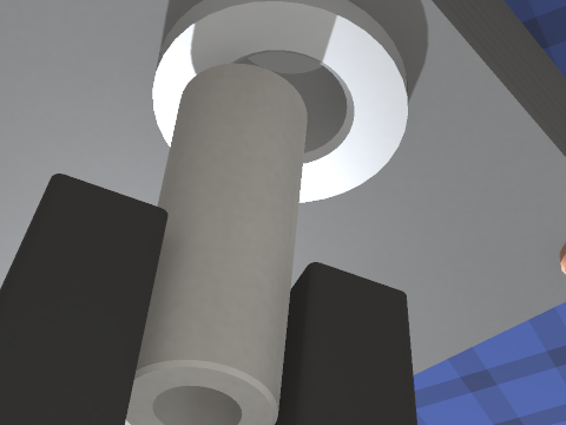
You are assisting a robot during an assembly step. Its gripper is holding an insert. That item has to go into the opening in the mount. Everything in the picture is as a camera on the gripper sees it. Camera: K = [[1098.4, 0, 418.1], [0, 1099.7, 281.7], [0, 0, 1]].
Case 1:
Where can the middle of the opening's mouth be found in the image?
(281, 110)
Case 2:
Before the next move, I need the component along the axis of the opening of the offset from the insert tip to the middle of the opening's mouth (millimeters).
2.3
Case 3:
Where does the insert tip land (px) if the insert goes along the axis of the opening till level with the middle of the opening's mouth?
(245, 97)
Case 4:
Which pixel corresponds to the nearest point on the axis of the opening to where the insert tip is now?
(280, 127)
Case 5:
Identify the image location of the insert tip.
(243, 114)
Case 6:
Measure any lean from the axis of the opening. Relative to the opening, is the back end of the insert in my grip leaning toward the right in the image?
No
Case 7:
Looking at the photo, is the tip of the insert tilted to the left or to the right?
To the right.
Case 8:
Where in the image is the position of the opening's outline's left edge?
(215, 102)
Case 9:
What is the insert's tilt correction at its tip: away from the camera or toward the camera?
The tip needs 2° away from the camera.
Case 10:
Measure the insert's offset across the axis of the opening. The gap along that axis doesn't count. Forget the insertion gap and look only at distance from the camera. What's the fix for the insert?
Move it away from the camera.
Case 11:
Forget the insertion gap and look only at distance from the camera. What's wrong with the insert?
Too close to the camera.
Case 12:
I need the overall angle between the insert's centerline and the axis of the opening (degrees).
3
